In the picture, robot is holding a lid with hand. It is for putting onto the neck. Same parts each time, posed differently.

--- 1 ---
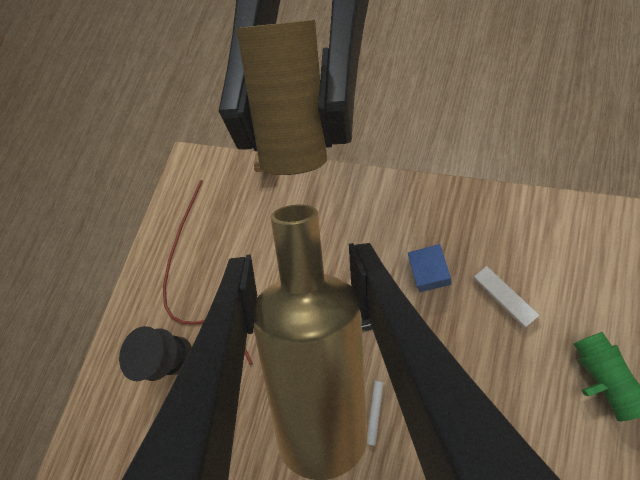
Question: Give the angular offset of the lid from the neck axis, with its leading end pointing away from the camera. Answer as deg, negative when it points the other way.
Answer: 2.1
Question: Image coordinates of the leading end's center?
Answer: (293, 163)

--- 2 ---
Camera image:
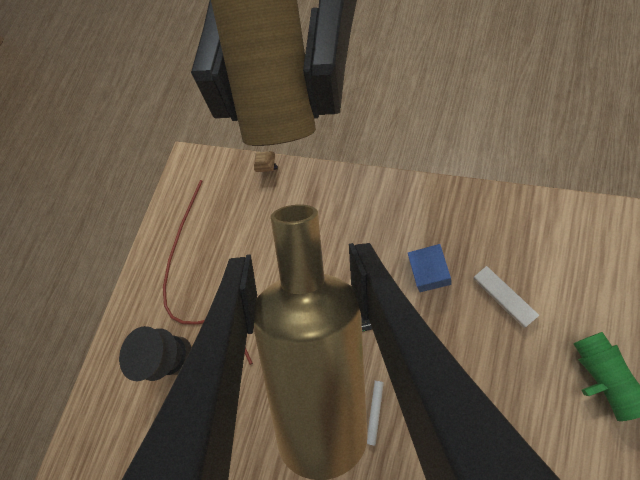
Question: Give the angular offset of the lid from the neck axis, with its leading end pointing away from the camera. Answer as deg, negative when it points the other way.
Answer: -0.9
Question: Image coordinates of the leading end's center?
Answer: (279, 136)

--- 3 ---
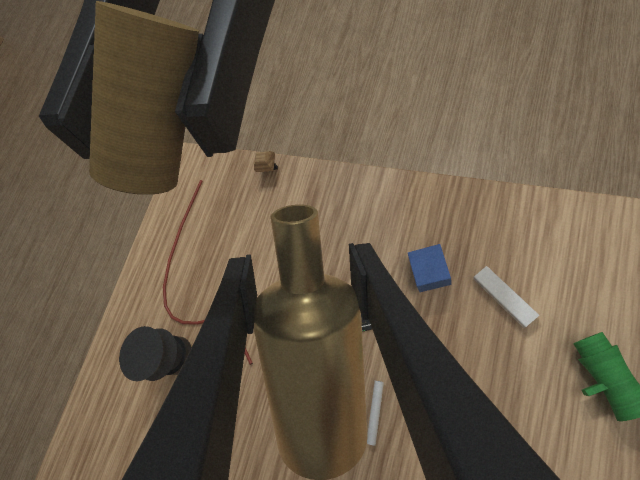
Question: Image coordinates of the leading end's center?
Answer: (135, 177)

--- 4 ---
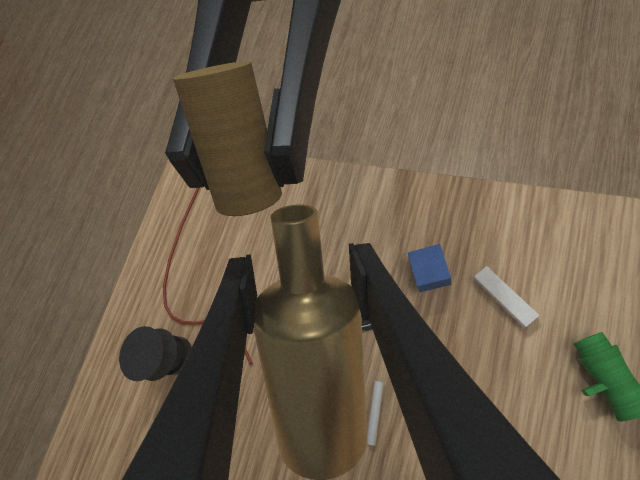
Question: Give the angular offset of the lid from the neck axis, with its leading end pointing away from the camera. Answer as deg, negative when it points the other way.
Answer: 2.5
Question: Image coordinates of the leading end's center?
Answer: (249, 200)
